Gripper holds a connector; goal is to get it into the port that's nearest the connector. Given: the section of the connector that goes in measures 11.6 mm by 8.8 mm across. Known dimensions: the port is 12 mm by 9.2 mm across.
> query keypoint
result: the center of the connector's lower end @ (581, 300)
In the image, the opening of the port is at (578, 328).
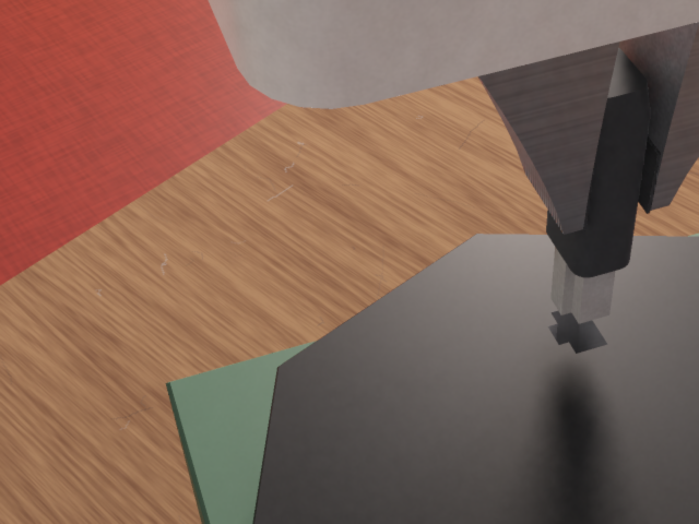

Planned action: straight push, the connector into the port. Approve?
Yes. It's lined up and straight, so push it straight in.
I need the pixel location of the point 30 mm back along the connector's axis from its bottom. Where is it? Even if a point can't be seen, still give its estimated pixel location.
(593, 187)
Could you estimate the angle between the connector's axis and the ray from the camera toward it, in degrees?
44 degrees
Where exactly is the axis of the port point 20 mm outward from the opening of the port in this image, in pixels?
(586, 259)
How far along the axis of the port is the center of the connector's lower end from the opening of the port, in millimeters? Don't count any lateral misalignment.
8.5 mm
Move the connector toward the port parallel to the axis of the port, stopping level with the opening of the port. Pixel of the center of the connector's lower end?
(578, 328)
